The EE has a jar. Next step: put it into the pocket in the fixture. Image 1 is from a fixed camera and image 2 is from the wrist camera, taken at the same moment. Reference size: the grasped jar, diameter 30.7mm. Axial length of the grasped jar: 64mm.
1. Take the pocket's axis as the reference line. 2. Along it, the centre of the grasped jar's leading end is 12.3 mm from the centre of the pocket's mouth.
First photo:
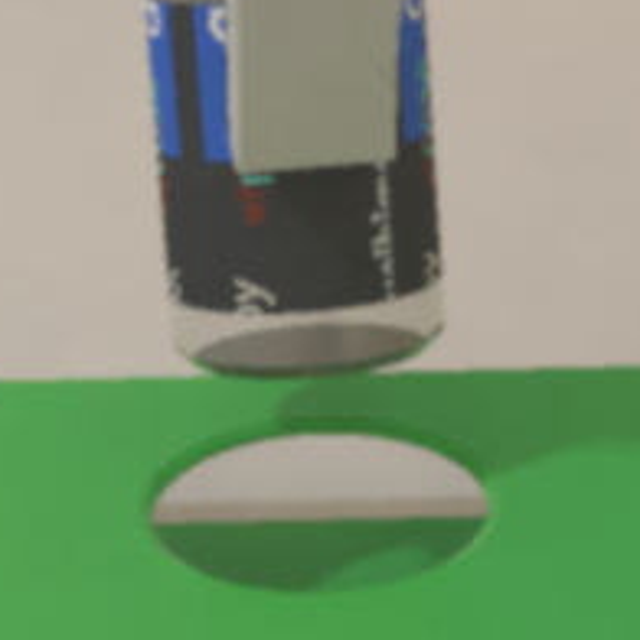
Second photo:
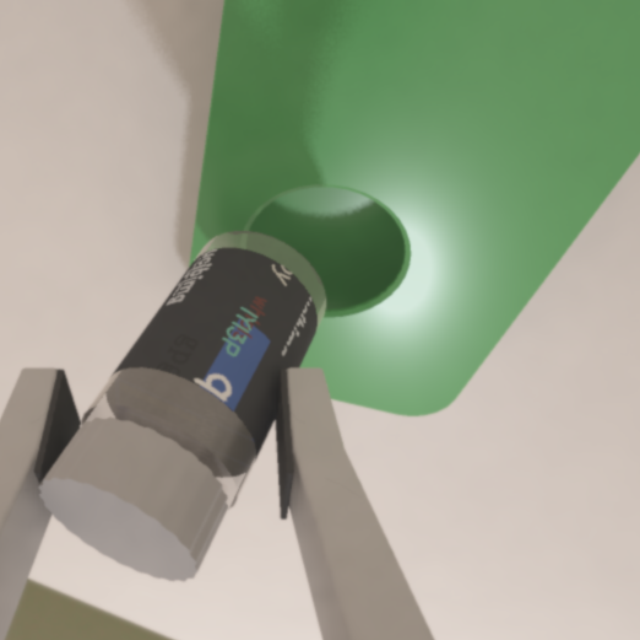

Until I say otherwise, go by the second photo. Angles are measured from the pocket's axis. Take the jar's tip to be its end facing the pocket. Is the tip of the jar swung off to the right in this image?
Yes.
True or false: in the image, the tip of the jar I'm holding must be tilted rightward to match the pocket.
False
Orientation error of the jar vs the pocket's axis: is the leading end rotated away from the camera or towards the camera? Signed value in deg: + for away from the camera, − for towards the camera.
-1
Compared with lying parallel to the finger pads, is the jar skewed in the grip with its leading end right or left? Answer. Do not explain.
Right
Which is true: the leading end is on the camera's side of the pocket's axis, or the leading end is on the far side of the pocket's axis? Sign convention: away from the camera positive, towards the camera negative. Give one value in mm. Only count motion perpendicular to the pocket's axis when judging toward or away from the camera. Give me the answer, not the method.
0
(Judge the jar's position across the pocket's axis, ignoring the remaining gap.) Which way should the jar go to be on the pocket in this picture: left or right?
right
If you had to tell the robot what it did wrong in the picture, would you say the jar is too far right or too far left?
I'd say it's too far left.
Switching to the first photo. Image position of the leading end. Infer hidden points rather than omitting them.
(310, 350)
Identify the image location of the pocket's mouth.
(319, 500)
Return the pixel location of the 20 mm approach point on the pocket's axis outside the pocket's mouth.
(313, 339)
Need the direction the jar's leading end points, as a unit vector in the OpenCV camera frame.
[0.07, 0.97, 0.21]
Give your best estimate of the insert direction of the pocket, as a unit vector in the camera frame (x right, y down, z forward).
[0.04, 0.90, 0.43]
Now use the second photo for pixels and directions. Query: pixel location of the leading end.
(263, 283)
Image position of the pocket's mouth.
(323, 257)
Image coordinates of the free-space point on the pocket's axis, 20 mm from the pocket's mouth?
(316, 317)
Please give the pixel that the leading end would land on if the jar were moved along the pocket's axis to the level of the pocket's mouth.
(270, 248)
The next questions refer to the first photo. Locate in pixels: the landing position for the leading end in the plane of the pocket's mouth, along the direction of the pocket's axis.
(314, 446)
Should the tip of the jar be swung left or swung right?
It should be swung left.
